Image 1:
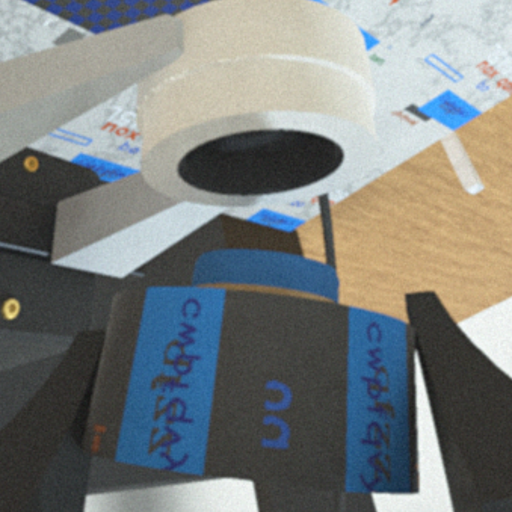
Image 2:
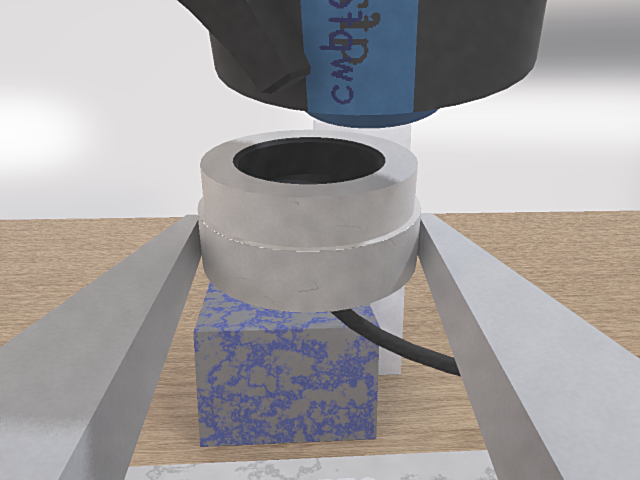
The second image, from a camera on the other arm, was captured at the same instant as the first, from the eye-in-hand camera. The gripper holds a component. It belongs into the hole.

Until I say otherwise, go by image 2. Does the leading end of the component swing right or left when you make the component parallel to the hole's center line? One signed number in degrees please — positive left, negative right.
3

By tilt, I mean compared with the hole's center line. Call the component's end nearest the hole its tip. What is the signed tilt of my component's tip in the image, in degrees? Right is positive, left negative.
3°

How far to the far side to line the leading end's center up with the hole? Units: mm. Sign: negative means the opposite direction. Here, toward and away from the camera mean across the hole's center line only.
8.3

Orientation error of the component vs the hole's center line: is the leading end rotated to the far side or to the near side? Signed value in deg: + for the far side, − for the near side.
10

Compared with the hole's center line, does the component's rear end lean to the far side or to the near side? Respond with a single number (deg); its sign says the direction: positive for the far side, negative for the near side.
-10

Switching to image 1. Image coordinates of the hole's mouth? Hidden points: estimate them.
(261, 165)

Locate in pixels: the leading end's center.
(267, 266)

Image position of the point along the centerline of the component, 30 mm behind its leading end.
(250, 450)

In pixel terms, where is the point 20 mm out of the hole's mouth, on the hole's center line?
(269, 273)

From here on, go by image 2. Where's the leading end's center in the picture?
(371, 97)

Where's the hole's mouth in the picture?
(309, 157)

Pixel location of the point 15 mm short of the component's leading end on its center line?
(371, 17)

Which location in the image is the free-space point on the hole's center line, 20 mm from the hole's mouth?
(308, 63)

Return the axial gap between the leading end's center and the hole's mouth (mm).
15.1 mm

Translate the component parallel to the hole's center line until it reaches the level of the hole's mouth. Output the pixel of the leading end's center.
(368, 171)

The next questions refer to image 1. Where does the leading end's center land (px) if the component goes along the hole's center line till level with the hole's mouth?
(261, 192)
